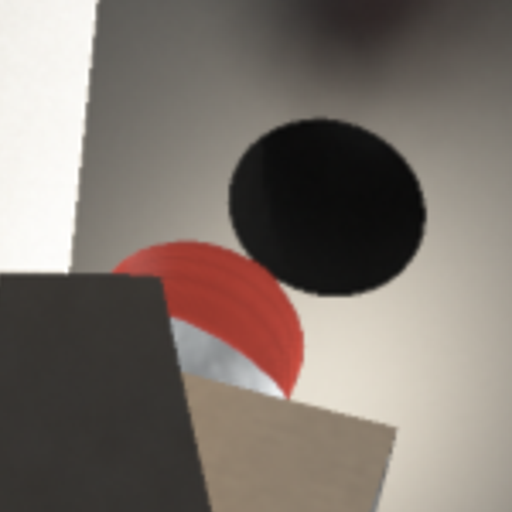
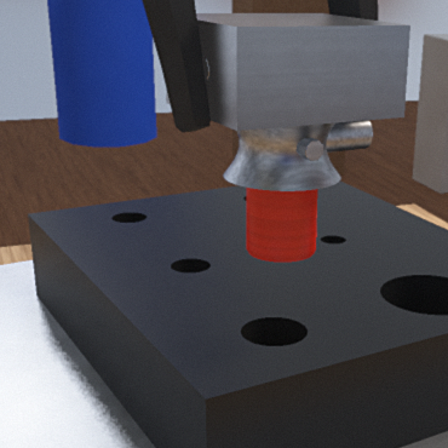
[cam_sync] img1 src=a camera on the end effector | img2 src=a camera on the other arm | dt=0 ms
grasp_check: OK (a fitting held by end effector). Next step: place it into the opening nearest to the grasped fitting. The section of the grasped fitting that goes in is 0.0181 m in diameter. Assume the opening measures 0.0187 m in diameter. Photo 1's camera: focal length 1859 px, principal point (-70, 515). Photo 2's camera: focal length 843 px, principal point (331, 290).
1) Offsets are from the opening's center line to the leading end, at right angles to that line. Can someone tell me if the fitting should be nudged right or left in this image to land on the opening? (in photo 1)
It should be nudged right.
